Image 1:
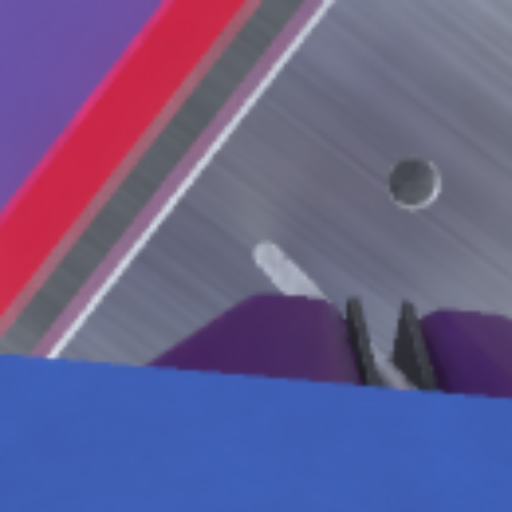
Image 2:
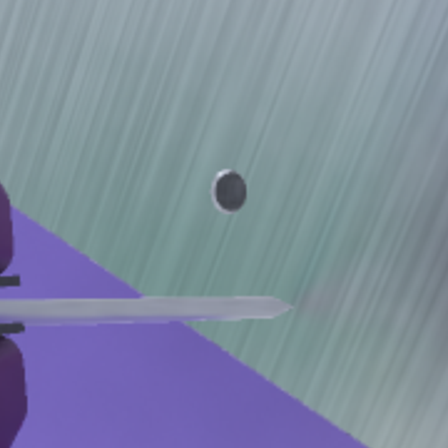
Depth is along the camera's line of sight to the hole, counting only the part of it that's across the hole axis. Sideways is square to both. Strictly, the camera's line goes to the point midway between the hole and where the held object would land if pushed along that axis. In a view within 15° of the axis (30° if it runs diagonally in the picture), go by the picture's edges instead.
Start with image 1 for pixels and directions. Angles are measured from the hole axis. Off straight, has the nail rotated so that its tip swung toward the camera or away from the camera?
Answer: Away from the camera
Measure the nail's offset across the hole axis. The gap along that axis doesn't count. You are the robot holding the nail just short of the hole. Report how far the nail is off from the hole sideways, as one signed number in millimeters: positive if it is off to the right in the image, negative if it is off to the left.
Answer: -12 mm
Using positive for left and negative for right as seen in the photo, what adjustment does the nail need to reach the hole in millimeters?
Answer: -12 mm
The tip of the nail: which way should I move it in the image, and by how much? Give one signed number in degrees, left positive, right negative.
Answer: -5°
